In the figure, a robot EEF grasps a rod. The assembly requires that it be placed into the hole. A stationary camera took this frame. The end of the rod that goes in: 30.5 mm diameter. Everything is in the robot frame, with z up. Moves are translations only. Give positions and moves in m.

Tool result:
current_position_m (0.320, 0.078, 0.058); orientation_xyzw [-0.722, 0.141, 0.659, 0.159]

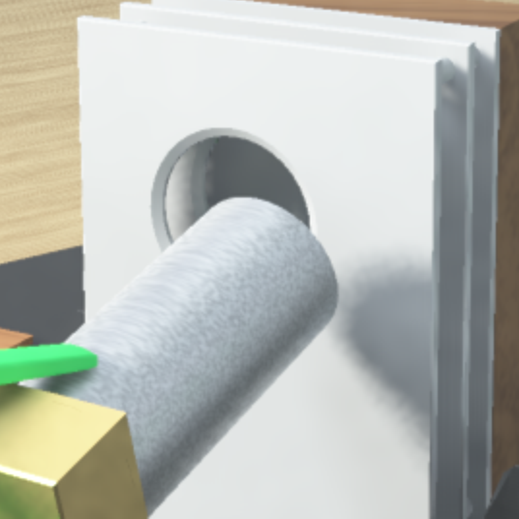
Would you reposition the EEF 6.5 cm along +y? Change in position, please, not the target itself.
(0.000, 0.065, 0.000)
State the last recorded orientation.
[-0.722, 0.141, 0.659, 0.159]
